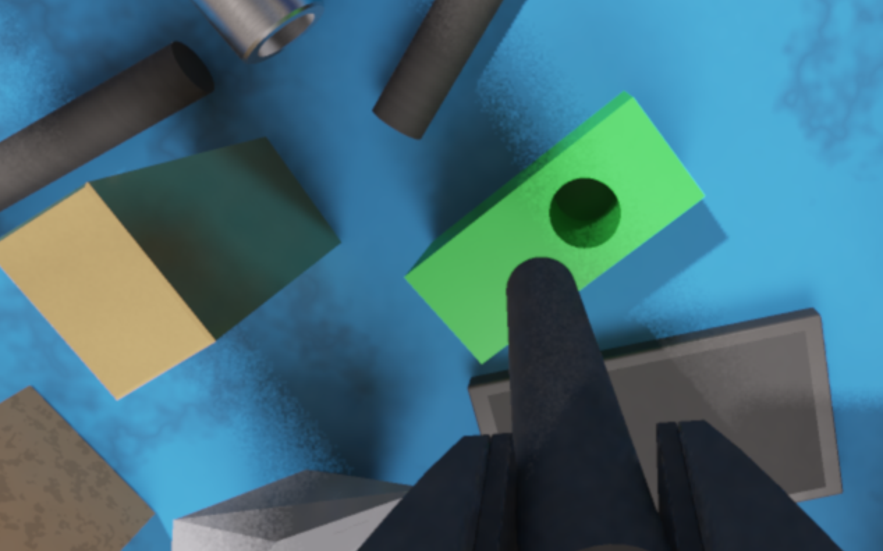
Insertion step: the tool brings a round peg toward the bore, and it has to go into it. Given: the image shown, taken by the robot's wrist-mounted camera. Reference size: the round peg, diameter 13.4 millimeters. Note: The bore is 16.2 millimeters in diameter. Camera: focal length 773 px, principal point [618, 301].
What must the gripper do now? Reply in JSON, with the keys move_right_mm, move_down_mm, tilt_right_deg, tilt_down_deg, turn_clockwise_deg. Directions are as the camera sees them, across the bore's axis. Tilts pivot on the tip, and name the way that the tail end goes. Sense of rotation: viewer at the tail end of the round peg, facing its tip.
{"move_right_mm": 8.6, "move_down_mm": -8.9, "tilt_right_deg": -6, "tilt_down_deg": 0, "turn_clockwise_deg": 0}
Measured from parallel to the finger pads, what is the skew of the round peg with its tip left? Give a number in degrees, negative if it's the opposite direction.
+6
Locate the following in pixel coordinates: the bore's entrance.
[585, 213]
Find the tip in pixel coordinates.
[541, 290]
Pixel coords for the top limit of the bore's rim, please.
[584, 177]
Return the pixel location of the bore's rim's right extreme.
[621, 213]
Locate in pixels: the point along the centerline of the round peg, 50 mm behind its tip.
[563, 402]
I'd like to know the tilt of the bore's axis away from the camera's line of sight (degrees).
11 degrees
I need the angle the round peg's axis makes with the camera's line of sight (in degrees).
17 degrees
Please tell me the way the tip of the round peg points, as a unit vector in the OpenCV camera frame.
[-0.15, -0.30, 0.94]
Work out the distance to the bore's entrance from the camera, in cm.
17.4 cm
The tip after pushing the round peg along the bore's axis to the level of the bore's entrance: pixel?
[547, 252]
